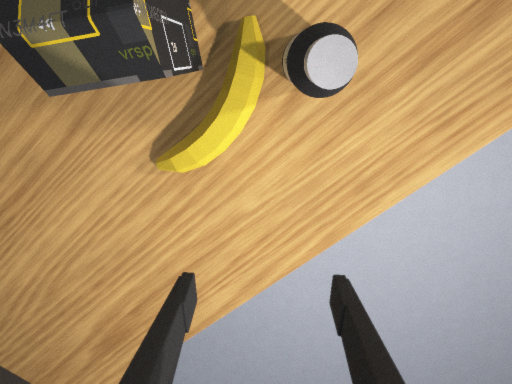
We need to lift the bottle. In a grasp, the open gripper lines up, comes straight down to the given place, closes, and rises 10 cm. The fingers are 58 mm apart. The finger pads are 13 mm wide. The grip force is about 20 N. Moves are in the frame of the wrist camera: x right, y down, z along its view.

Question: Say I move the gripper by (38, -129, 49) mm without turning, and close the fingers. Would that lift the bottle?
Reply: Yes
